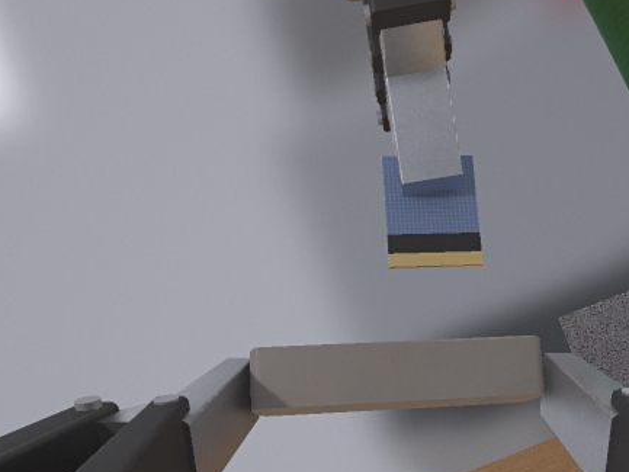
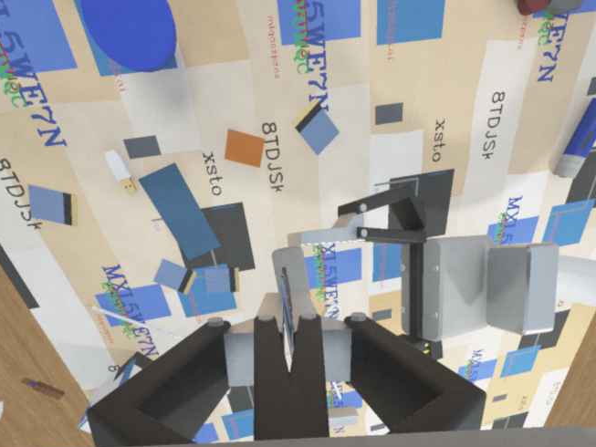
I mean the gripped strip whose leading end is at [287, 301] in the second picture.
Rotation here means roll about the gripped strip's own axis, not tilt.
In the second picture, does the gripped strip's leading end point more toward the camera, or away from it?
away
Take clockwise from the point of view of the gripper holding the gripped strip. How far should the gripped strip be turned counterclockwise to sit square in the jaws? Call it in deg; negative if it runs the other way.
-8
